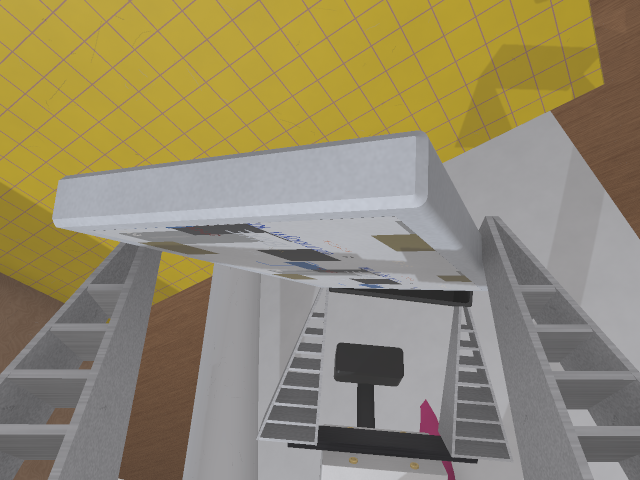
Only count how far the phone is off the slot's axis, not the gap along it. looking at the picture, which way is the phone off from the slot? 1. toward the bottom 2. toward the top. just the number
2
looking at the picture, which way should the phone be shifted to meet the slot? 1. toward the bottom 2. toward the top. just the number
1
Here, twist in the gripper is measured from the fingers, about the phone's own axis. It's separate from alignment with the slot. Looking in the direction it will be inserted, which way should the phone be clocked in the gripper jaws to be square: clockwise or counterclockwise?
Counterclockwise
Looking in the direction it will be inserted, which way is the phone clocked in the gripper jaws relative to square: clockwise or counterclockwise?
Clockwise
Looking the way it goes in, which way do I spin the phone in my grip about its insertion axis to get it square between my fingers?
Counterclockwise
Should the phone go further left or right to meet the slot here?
right
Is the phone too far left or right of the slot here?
left
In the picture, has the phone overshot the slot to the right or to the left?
It has overshot to the left.
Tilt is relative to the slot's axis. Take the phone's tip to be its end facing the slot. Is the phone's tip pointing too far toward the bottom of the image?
Yes
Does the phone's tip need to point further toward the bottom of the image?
No
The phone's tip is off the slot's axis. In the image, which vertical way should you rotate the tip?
Up
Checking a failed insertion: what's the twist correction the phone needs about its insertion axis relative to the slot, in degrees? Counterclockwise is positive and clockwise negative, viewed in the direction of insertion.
-4°
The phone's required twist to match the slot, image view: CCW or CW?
CW
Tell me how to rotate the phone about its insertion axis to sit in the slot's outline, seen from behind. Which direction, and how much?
Clockwise, 4 degrees
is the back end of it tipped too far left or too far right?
left
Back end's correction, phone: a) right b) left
a
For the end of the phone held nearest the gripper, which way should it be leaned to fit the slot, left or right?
right
